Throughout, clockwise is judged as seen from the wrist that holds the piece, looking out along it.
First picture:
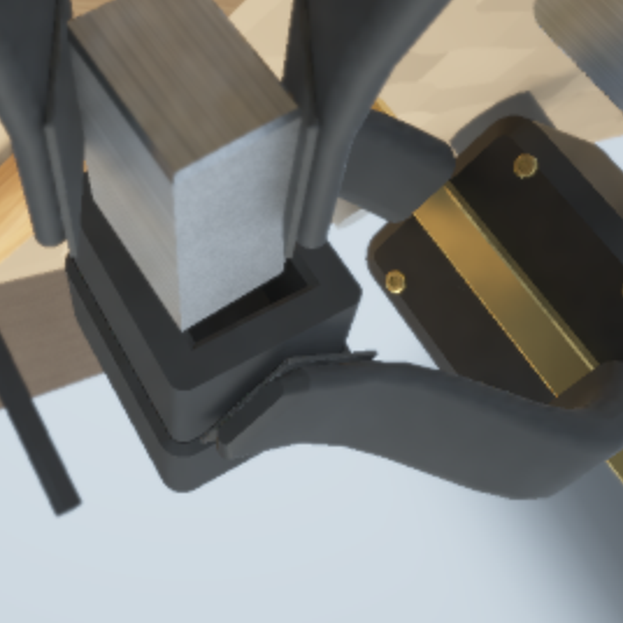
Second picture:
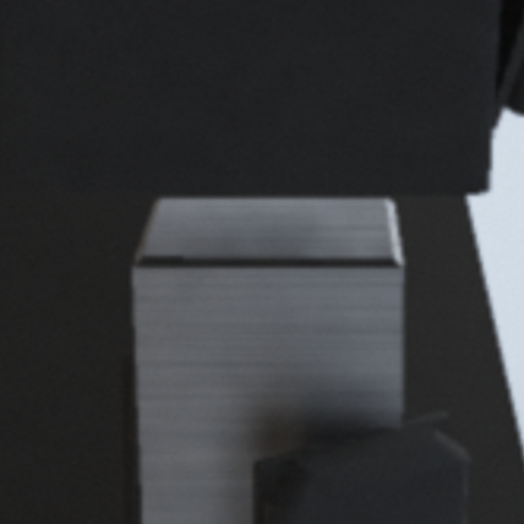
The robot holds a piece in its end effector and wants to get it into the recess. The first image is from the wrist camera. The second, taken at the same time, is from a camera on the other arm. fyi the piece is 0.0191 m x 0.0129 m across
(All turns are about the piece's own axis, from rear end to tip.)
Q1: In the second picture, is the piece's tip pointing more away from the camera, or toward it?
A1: Toward
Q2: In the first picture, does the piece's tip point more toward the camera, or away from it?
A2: Away
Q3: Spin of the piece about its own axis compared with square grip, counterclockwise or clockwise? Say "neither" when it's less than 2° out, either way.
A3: Counterclockwise
